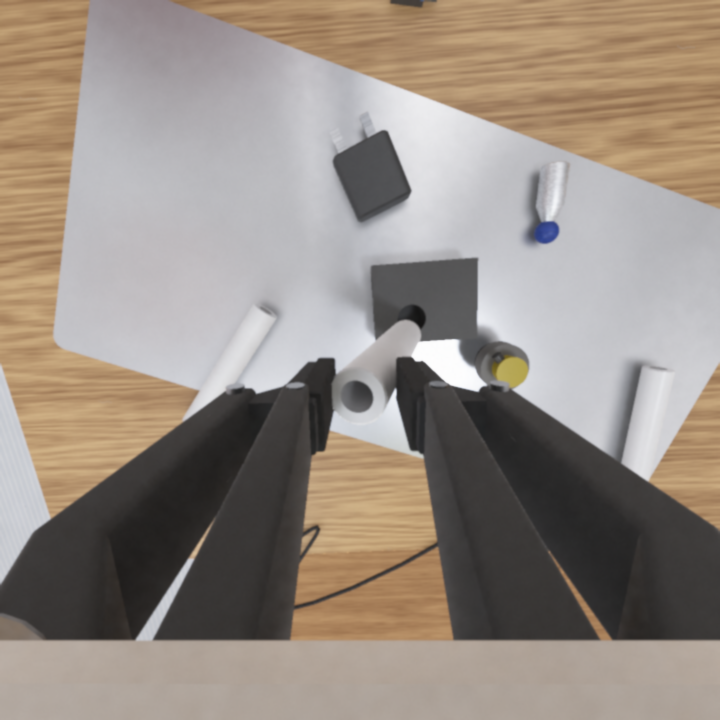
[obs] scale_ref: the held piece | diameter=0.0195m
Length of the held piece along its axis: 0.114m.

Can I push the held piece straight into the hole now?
No. Tilt the held piece's tail end 15° to the right, pivoting on its leading end. Move the held piece 7.0 mm to the right and 8.0 mm toward the top of the picture. Then slide it straight in.

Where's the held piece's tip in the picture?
[405, 335]

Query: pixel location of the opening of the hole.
[411, 318]

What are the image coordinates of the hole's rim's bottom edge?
[411, 332]

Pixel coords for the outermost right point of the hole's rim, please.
[425, 318]

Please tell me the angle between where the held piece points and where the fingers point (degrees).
15°

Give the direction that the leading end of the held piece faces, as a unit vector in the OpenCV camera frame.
[0.26, -0.24, 0.93]

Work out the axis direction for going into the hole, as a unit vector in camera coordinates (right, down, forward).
[0.01, -0.23, 0.97]

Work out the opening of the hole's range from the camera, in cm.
23.6 cm

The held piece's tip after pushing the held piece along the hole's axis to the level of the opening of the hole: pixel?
[401, 330]

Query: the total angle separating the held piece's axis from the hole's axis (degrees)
15°
